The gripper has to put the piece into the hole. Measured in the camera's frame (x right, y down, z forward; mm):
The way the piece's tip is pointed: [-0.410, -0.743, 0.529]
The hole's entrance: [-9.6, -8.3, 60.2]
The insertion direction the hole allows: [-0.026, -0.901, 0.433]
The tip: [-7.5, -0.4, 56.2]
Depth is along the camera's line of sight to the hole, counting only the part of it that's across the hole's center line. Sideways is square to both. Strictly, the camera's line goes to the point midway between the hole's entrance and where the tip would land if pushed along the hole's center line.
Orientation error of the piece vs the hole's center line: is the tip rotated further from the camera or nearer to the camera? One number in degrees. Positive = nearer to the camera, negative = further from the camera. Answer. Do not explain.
-13
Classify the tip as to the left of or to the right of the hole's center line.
right
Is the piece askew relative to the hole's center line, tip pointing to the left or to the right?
left
